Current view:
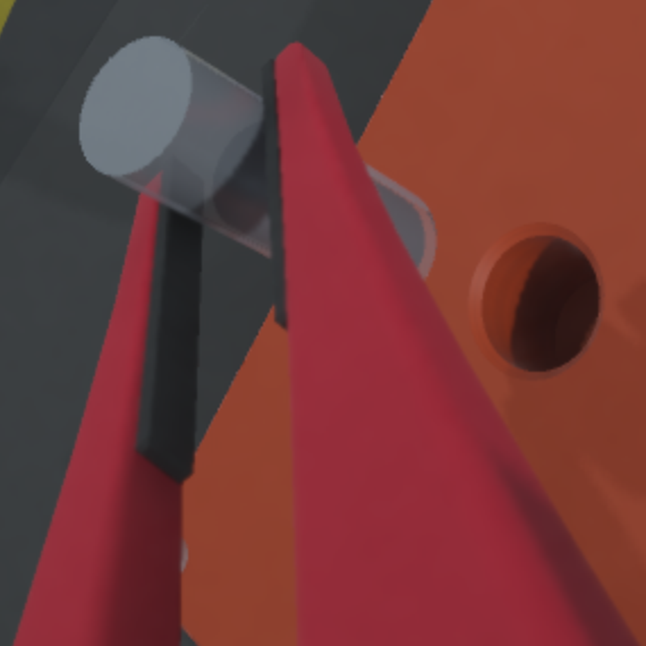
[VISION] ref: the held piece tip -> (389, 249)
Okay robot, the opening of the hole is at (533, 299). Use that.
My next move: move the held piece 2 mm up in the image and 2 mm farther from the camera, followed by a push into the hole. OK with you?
Not yet. That move goes the wrong way. Tilt the held piece's back end 2 degrees down in the image and 3 degrees farther from the camera, pivoting on its tip. Shift the held piece 2 mm up in the image and 2 mm closer to the camera. Then slide it straight in.
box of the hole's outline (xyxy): [476, 232, 594, 369]
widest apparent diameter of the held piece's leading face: 110 px
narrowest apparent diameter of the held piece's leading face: 88 px
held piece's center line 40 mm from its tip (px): (152, 114)
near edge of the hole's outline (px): (589, 326)
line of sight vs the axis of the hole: 33 degrees
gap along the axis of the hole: 25 mm
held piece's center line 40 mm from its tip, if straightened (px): (132, 124)
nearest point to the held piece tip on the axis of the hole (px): (412, 238)
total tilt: 3 degrees
